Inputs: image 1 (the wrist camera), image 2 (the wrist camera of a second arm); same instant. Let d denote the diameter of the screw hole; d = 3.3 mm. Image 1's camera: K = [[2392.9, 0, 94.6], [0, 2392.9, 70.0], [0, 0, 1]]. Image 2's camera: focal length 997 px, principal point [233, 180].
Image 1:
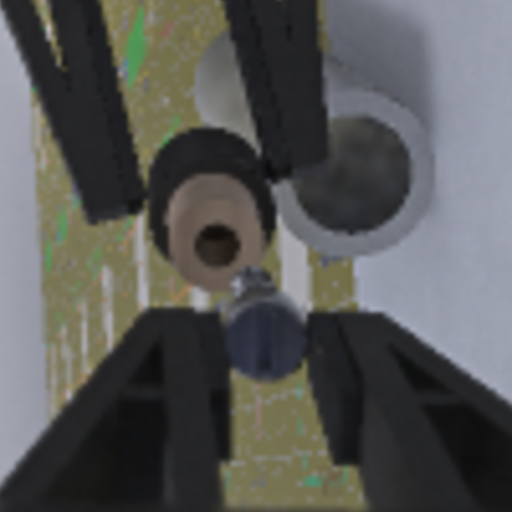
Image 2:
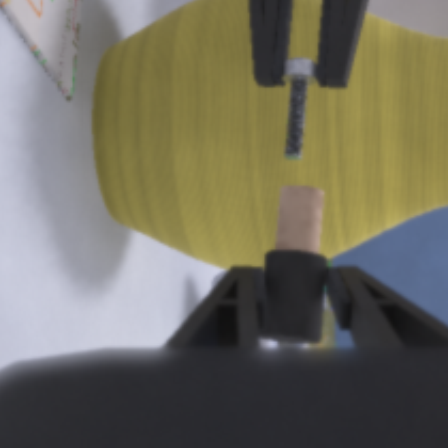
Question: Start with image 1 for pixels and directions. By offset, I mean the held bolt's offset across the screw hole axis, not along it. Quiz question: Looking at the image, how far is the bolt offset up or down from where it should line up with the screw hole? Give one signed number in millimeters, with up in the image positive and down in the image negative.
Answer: -1.5 mm
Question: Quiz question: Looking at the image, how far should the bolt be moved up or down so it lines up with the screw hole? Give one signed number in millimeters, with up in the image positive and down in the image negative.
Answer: +1.5 mm
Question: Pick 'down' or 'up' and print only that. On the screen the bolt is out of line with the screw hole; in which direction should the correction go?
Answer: up
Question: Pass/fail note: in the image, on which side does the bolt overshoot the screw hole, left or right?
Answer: Right
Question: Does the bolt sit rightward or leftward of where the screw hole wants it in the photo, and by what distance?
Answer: Rightward, 2.3 mm
